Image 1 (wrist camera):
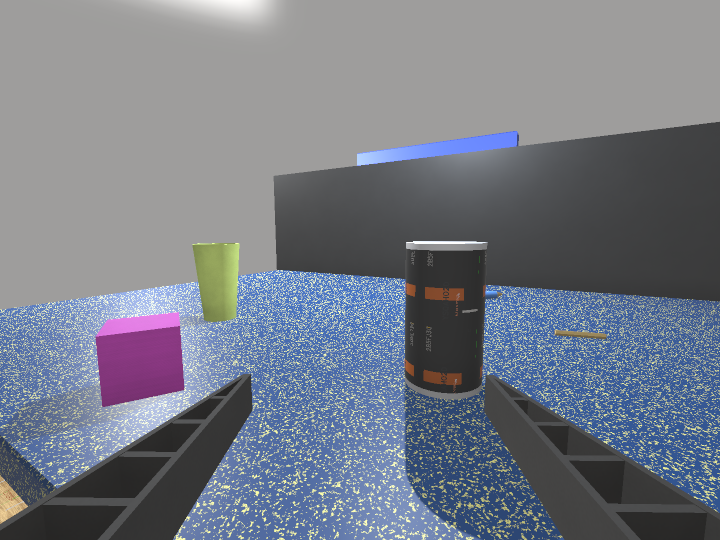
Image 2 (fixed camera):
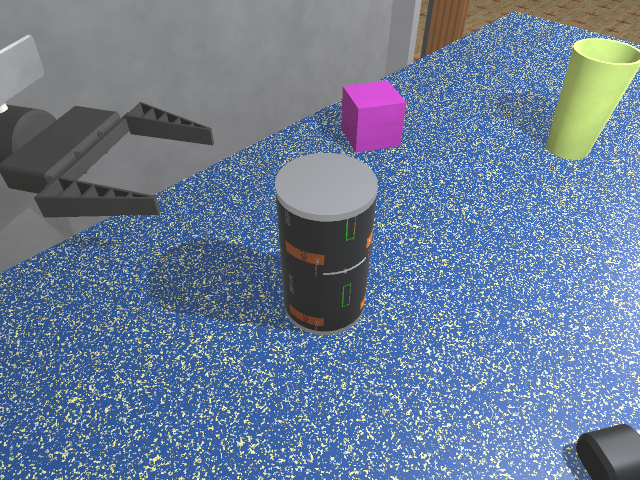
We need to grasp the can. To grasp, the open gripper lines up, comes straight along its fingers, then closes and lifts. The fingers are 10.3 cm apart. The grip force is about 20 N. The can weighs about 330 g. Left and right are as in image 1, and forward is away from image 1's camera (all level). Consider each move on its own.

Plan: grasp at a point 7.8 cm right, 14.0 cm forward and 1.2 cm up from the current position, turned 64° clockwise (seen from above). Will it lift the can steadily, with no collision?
Yes.

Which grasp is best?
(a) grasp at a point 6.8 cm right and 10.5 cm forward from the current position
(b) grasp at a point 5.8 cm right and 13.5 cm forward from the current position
(b)

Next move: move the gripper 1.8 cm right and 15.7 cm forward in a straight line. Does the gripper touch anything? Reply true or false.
true

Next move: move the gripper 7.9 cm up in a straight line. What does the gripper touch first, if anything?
Nothing

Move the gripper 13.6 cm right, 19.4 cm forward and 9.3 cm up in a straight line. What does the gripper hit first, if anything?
The can

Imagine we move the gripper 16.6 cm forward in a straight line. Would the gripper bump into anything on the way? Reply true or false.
true
